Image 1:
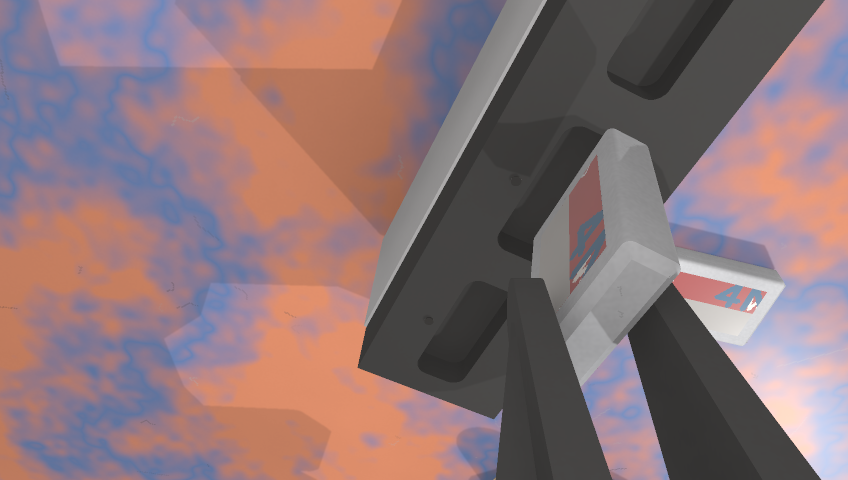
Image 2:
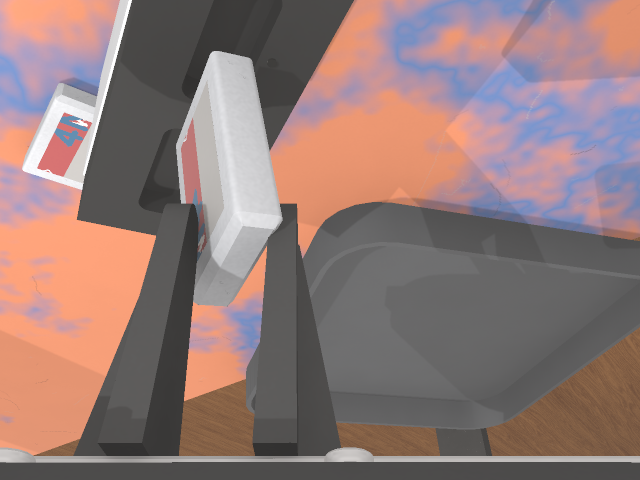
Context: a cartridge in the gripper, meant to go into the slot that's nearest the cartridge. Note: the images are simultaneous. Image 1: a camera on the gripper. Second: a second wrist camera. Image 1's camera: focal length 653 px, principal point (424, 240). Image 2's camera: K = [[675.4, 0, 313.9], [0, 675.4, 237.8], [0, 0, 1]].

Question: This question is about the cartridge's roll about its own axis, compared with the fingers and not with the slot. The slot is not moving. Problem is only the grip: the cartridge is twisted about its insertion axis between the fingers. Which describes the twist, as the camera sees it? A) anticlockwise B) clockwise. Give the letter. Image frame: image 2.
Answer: B
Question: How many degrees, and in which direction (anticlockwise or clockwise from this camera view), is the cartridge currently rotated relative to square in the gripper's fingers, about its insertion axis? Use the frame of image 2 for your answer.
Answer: 24°, clockwise
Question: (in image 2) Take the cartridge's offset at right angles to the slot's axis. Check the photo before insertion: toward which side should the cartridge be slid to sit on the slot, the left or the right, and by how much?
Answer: The right, 3.1 mm
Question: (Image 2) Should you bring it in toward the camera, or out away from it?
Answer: In toward the camera
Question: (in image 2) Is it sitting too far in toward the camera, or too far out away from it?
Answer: Too far out away from it
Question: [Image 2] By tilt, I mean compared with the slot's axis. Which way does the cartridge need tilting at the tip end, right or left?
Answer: Right
